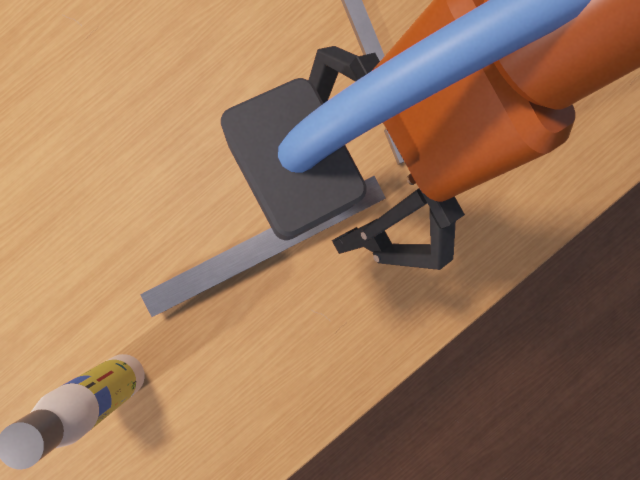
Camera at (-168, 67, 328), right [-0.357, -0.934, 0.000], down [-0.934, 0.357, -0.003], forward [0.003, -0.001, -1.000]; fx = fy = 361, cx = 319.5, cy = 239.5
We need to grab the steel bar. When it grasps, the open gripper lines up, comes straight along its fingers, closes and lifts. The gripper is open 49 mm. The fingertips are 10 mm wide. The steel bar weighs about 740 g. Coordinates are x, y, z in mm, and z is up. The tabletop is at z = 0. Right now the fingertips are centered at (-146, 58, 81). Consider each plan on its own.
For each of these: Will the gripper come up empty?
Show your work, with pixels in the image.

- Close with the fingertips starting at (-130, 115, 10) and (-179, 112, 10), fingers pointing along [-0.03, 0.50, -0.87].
Open fingertips: (253, 220) and (276, 270)
Their height above the table: 10 mm
Way in: clear.
The fingers overlap it by 13 mm from their tips.
Width at the pads: 22 mm
Once gripped, the pads press on it head-on.
Weight: about 740 g
Center of mass: (264, 246)
The pads can hold that.
Answer: No.

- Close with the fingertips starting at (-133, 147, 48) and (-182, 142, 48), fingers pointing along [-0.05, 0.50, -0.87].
Open fingertips: (206, 235) and (234, 292)
Their height above the table: 48 mm
Way in: clear.
Between the pads: nothing. They close 31 mm short of it.
Answer: Yes.

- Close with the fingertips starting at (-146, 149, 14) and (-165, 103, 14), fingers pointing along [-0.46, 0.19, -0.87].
Open fingertips: (222, 250) and (279, 252)
Their height above the table: 14 mm
Way in: a finger hits the steel bar at (290, 243).
Answer: Yes.

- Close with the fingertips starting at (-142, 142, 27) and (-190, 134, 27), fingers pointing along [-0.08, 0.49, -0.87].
Open fingertips: (224, 243) and (253, 294)
Their height above the table: 27 mm
Way in: clear.
Between the pads: nothing. They close 6 mm short of it.
Answer: Yes.
